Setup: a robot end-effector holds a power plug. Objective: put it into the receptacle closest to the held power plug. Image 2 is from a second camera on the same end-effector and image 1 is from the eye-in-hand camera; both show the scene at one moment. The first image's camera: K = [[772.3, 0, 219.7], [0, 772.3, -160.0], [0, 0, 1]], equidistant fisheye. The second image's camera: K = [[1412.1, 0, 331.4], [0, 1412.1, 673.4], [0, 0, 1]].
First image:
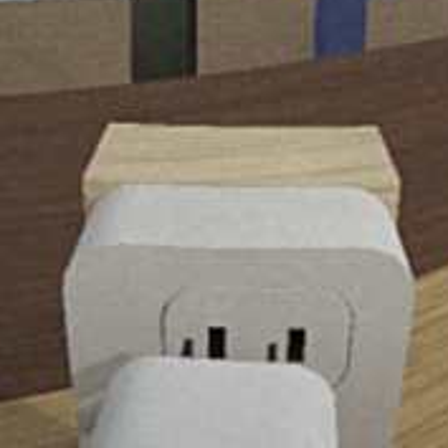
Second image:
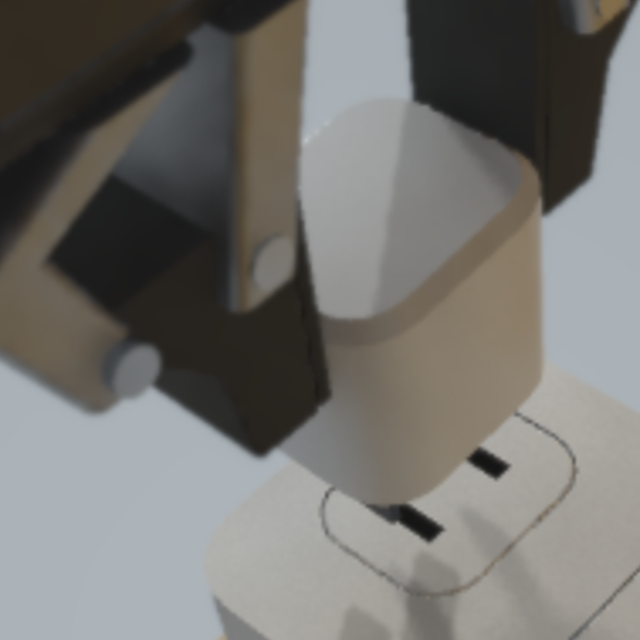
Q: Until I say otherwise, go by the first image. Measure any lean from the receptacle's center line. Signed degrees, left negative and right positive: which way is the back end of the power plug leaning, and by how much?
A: -3°

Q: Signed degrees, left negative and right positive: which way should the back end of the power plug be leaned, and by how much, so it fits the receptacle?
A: +3°

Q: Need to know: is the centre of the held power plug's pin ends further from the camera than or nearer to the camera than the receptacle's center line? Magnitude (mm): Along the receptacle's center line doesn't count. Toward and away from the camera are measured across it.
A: Nearer, 2.0 mm

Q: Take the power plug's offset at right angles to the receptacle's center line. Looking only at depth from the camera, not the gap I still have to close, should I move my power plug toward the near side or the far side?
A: Toward the far side.
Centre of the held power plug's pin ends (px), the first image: (230, 354)
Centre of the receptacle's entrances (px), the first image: (256, 345)
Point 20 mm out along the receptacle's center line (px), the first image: (256, 427)
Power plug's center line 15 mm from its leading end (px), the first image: (222, 417)
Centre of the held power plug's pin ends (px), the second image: (412, 476)
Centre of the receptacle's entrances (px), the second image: (448, 489)
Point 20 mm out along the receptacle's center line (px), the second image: (439, 379)
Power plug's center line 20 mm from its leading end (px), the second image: (395, 368)
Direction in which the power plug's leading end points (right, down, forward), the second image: [0.15, 0.48, 0.86]
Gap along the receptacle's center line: 4.9 mm
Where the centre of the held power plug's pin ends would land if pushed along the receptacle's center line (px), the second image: (415, 501)
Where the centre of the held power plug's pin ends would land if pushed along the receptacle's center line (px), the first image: (231, 336)
